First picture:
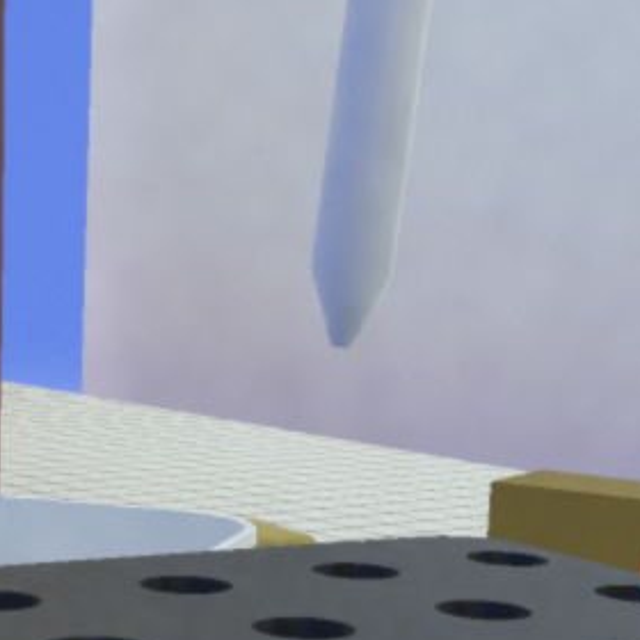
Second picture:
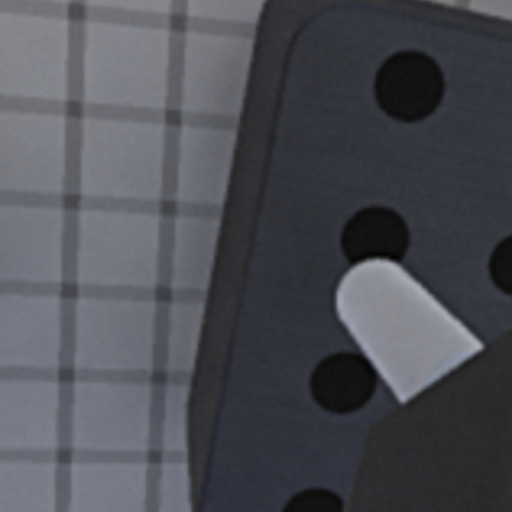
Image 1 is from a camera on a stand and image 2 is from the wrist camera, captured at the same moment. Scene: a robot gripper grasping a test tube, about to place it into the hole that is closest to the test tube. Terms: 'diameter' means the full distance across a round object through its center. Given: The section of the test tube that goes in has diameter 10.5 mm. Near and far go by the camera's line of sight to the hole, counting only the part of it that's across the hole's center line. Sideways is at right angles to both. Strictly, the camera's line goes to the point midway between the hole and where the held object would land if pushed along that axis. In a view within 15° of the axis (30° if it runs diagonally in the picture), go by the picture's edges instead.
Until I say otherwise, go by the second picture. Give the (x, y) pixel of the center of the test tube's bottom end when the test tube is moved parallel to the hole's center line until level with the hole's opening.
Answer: x=334, y=227
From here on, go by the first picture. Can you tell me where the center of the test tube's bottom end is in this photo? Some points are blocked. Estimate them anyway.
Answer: x=340, y=347
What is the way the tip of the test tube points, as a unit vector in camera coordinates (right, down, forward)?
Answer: [-0.13, 0.98, 0.13]
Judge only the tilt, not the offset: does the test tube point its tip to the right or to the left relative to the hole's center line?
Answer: left
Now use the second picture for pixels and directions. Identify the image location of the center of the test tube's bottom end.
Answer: x=361, y=281
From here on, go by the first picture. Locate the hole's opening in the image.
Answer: x=356, y=570
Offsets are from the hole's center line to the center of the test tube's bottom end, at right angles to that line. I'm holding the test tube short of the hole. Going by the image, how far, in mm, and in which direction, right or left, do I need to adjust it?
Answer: 3.4 mm, right
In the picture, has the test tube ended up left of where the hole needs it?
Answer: Yes
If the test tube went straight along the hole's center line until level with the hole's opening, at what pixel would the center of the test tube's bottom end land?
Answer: x=330, y=560
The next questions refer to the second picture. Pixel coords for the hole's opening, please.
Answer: x=375, y=239
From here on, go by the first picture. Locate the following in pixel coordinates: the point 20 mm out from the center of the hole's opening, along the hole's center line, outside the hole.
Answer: x=364, y=413
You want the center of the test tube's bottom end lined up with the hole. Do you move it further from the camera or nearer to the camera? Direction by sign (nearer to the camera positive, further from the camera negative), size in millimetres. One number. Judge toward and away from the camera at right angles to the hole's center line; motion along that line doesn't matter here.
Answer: 6.1
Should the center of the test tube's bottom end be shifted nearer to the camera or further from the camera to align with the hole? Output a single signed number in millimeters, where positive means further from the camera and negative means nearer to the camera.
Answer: -6.1
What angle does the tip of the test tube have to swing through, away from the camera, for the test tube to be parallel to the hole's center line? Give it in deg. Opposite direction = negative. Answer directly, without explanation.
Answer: 0.8
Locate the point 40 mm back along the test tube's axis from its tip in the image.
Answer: x=384, y=27
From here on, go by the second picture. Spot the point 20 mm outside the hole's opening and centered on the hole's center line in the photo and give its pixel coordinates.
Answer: x=398, y=278
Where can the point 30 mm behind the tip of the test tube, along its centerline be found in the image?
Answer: x=415, y=344
